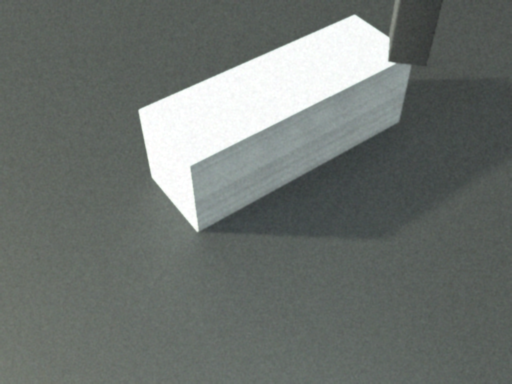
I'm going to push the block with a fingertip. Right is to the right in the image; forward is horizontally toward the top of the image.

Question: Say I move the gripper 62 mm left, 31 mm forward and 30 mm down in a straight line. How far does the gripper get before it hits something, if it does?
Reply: About 52 mm
